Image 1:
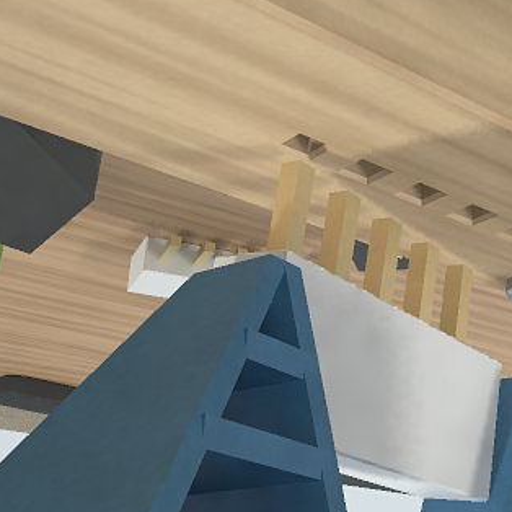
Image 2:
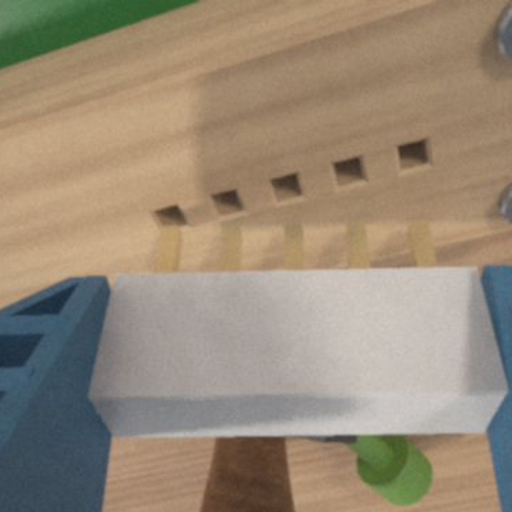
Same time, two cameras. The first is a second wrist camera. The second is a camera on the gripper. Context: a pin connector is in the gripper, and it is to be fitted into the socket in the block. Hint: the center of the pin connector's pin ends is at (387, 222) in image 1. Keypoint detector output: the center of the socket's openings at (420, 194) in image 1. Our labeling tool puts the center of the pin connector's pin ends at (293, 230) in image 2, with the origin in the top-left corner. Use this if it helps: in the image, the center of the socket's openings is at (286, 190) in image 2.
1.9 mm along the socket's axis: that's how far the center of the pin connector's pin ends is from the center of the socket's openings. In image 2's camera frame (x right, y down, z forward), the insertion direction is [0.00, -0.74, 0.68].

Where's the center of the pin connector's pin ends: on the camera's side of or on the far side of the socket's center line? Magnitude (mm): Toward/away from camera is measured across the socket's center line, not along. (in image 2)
4.8 mm to the far side
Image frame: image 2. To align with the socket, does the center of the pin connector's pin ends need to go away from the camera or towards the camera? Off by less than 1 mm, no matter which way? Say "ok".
Towards
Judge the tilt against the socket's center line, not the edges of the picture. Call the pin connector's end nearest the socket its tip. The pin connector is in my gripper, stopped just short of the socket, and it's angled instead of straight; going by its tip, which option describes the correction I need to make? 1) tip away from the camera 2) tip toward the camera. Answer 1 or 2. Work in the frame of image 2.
1
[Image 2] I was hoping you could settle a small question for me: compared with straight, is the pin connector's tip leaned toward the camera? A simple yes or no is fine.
Yes
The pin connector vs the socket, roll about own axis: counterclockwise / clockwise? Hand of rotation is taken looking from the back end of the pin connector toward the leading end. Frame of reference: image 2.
Clockwise
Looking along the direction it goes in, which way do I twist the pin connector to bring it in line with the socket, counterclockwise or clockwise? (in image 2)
Twist it 15° counterclockwise.
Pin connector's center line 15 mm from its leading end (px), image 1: (369, 353)
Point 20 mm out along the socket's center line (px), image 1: (419, 373)
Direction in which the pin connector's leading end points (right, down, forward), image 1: [0.13, -0.93, 0.34]
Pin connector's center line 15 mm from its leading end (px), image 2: (295, 323)
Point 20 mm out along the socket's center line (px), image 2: (288, 300)
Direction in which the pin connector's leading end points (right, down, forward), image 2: [0.00, -0.82, 0.58]
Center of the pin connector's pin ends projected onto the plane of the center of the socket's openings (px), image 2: (293, 221)
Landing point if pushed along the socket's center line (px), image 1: (387, 206)
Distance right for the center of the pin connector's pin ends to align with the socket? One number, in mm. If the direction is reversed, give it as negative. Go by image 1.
+3.6
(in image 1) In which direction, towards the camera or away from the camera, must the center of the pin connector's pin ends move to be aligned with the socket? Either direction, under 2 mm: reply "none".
Towards
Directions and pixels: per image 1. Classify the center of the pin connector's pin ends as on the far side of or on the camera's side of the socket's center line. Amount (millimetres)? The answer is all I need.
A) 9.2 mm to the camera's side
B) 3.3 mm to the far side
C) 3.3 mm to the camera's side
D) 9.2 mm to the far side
B
